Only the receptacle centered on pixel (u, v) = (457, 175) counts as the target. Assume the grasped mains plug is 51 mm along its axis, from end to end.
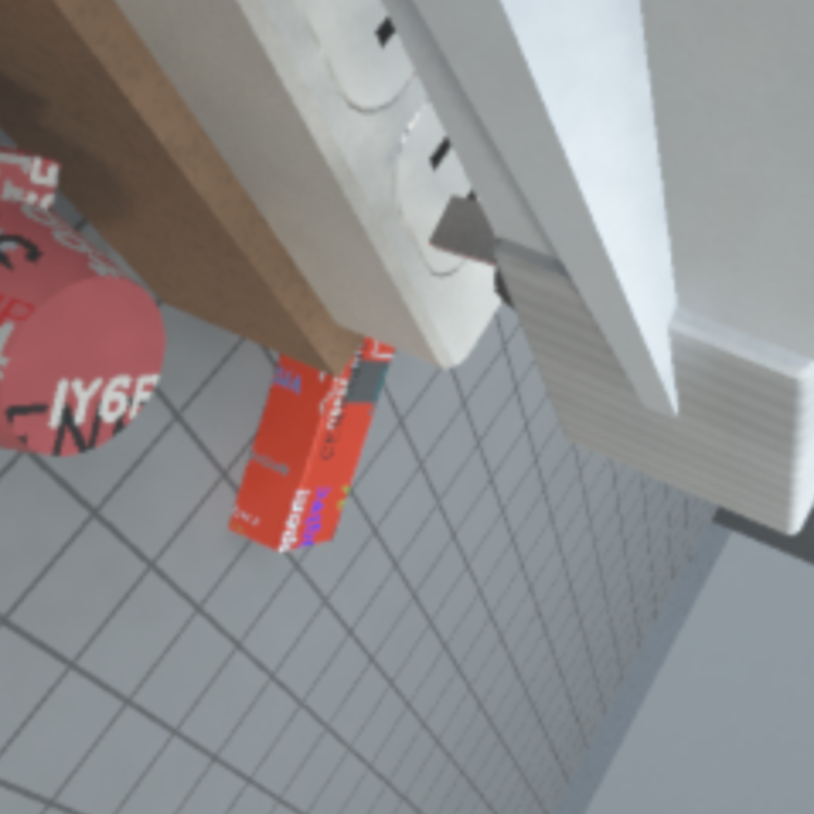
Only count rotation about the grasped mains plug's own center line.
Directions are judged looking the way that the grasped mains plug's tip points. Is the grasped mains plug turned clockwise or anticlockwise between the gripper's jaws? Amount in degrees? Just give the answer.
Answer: 14° anticlockwise

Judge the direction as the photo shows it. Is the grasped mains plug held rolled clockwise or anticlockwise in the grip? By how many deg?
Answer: 14° anticlockwise
